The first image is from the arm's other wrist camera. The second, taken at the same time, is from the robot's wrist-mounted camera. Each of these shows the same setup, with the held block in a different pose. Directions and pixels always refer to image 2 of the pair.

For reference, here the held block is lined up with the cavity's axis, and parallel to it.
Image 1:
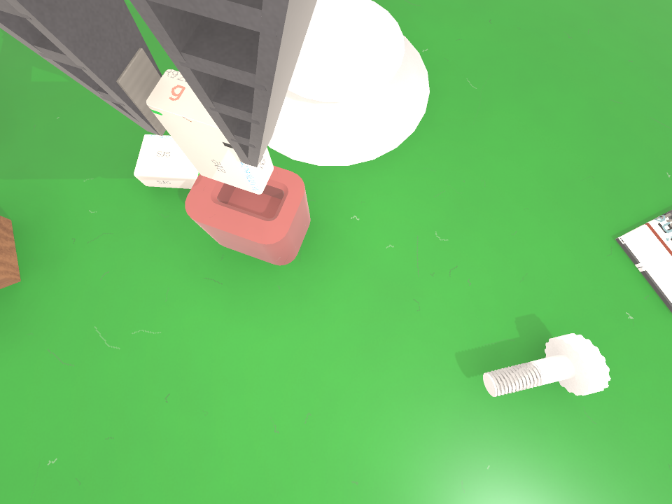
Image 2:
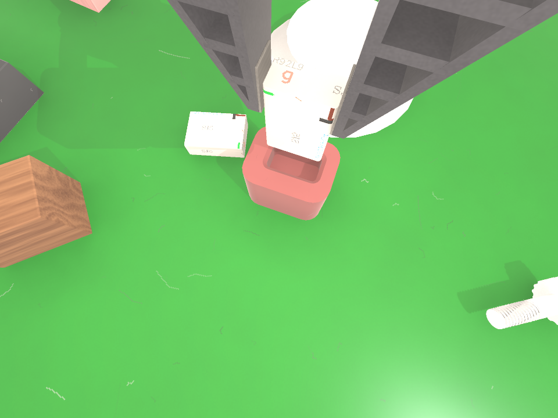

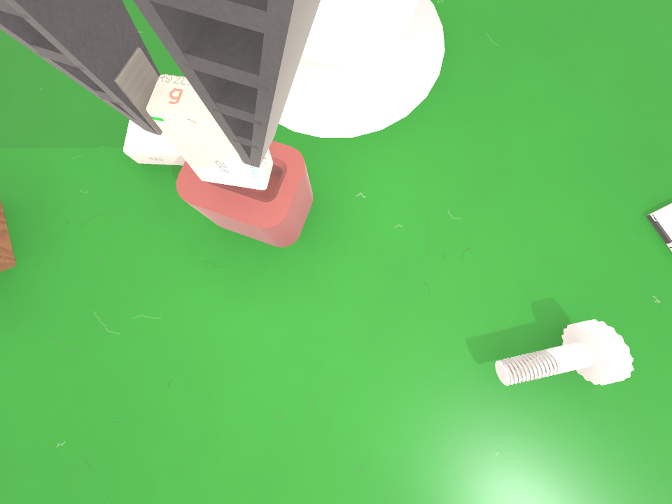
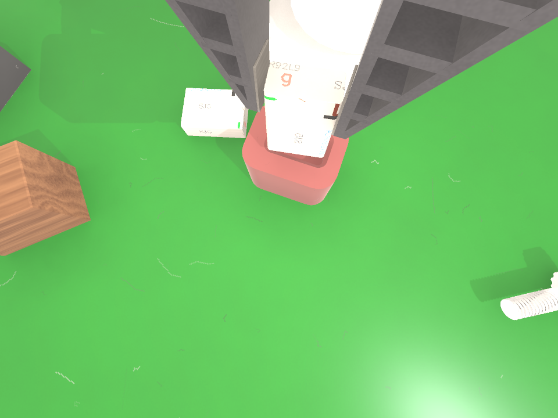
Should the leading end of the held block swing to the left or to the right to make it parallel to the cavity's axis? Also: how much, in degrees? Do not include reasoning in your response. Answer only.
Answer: 1° right
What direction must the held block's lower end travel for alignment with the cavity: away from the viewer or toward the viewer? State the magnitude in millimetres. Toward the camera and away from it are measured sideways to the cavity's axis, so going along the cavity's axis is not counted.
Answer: 2 mm away
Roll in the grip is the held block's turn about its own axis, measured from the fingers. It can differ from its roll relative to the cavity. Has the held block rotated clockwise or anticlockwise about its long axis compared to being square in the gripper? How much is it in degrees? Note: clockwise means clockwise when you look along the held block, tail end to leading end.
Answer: 10° anticlockwise
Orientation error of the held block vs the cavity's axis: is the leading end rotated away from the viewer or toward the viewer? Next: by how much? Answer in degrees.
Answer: 5° toward
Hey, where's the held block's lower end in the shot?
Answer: (297, 141)
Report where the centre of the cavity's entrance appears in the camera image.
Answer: (298, 142)
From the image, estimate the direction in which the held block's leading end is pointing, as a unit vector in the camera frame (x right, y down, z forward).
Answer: [-0.01, 0.29, 0.96]

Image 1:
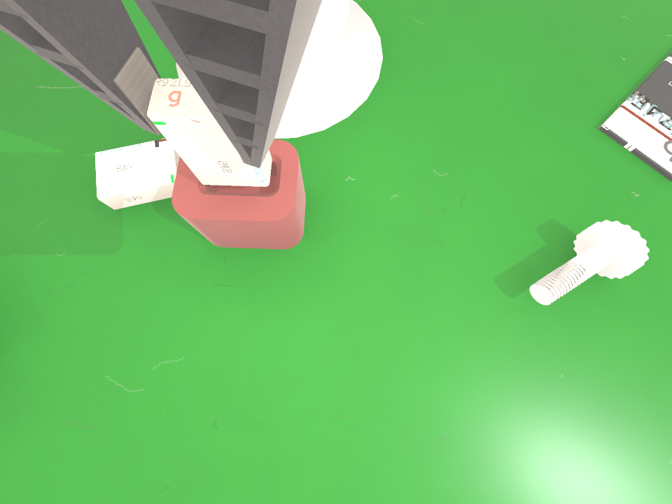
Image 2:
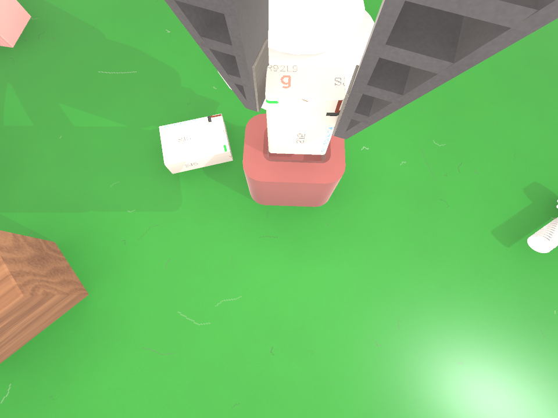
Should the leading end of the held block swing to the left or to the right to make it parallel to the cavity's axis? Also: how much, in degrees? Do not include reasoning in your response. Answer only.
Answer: 0°
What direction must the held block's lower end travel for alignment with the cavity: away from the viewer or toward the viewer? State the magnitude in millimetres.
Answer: 1 mm away
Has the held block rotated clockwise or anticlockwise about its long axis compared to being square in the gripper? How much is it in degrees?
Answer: 18° anticlockwise
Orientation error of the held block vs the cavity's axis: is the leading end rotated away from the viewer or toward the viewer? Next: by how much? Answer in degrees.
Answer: 0°
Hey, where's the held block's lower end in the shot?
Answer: (297, 141)
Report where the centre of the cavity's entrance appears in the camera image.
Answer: (297, 144)
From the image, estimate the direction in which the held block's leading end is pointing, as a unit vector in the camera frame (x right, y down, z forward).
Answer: [-0.01, 0.29, 0.96]

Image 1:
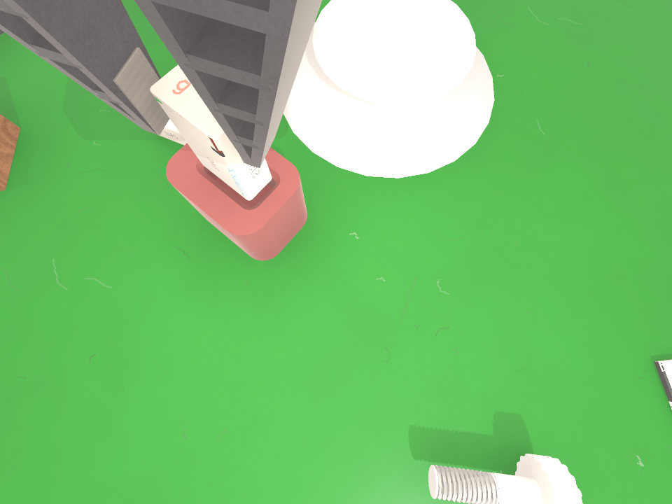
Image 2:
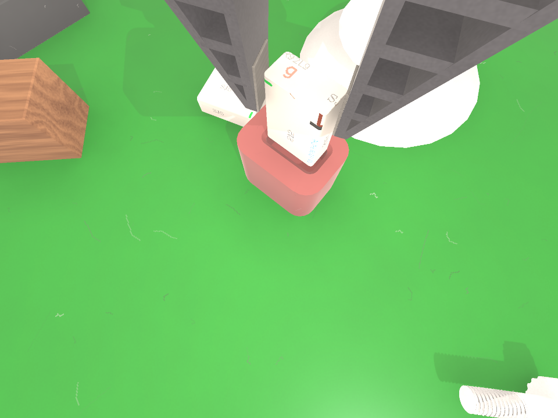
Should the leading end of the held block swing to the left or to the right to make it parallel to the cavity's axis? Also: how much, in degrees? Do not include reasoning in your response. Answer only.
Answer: 0°
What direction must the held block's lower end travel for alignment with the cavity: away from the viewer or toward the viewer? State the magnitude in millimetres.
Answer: 0 mm
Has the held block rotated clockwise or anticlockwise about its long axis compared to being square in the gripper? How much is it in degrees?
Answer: 19° clockwise
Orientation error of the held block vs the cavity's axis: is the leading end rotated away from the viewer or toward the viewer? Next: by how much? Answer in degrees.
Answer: 0°
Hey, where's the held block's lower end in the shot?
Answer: (297, 141)
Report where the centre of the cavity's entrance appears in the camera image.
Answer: (296, 143)
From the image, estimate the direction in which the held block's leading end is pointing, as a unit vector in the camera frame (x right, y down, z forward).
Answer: [-0.01, 0.29, 0.96]

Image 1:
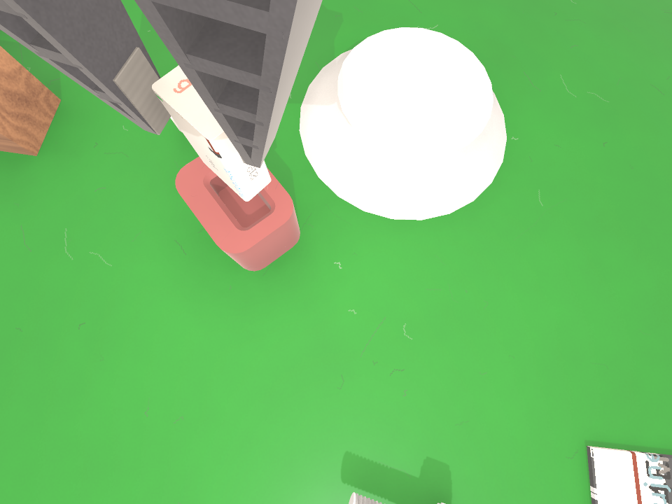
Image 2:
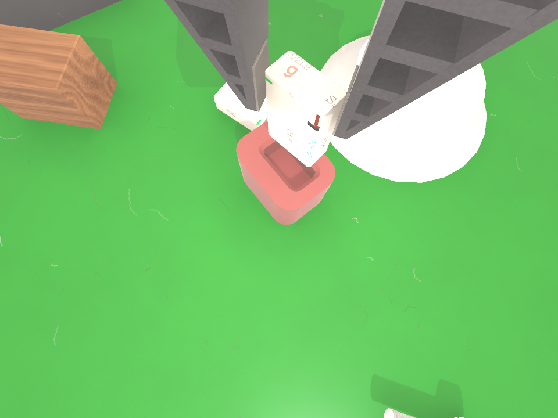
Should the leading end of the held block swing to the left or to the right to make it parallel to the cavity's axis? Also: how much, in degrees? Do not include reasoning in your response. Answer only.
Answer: 2° left
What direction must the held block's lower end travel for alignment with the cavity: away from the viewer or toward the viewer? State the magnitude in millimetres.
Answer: 3 mm toward
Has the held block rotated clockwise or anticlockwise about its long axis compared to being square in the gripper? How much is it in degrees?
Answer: 24° clockwise
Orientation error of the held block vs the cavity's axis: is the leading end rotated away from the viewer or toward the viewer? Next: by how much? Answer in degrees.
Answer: 2° toward
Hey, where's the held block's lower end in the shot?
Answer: (297, 141)
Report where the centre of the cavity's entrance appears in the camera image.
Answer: (289, 160)
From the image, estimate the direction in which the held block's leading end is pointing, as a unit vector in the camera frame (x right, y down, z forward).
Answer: [-0.01, 0.29, 0.96]

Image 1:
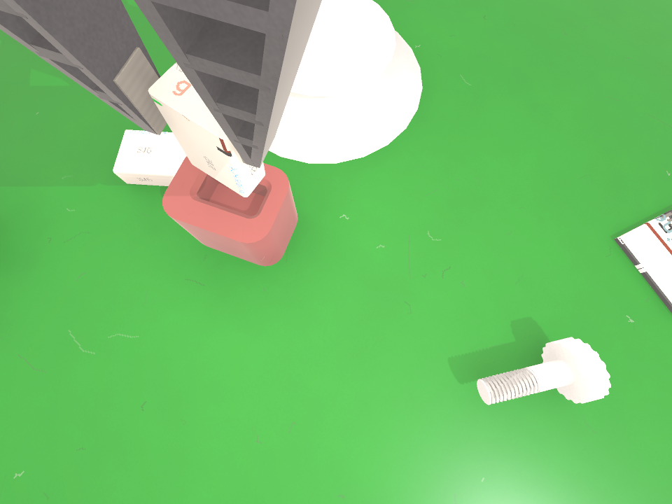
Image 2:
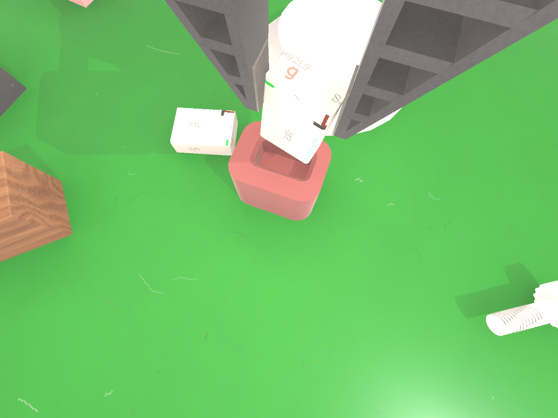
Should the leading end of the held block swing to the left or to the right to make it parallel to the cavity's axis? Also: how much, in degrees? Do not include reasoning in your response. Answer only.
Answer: 6° right
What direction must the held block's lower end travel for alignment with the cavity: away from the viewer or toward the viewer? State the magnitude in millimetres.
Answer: 3 mm toward
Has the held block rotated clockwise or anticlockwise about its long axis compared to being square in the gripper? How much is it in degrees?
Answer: 12° clockwise
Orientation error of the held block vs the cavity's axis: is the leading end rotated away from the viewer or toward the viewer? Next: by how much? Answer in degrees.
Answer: 2° away
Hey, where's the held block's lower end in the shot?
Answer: (290, 139)
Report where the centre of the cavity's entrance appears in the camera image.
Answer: (283, 157)
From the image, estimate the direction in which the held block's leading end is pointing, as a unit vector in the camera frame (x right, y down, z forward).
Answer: [-0.12, 0.26, 0.96]
